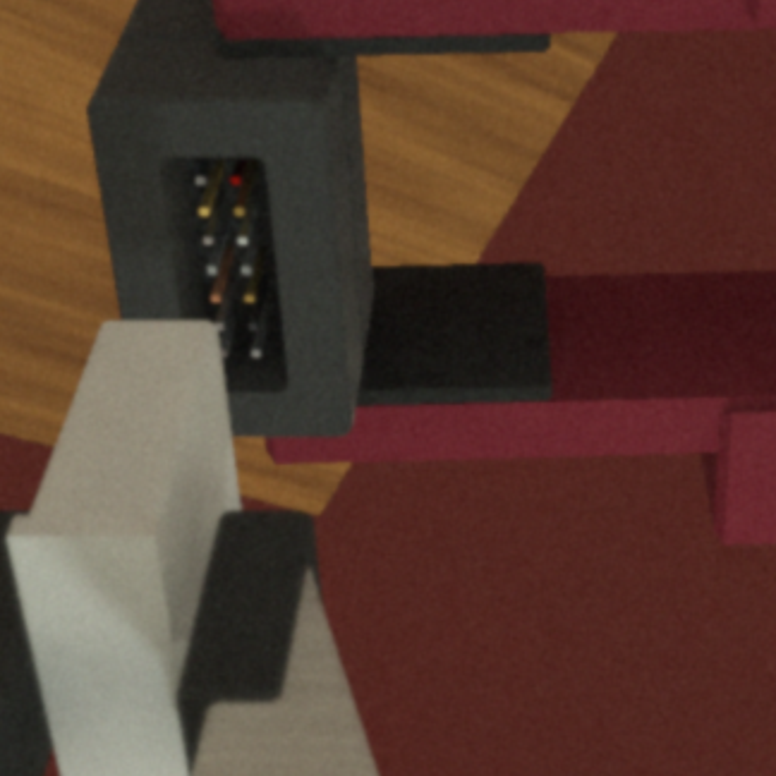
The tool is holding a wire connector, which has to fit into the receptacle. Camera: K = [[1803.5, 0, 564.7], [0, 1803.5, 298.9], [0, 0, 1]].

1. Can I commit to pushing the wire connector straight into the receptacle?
Yes. It's lined up and straight, so push it straight in.

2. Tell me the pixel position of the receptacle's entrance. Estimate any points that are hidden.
[226, 279]

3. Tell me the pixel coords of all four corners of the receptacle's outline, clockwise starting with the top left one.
[157, 156], [264, 156], [289, 392], [191, 392]

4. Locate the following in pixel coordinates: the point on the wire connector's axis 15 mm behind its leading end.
[139, 584]

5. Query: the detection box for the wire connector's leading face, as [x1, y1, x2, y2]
[99, 318, 249, 567]

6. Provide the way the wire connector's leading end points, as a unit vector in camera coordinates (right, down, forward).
[0.00, -0.56, 0.83]

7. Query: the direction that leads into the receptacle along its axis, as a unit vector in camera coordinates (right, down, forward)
[0.00, -0.56, 0.83]

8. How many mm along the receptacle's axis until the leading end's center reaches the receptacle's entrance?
24 mm

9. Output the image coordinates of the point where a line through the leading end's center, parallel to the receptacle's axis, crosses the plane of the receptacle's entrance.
[226, 279]
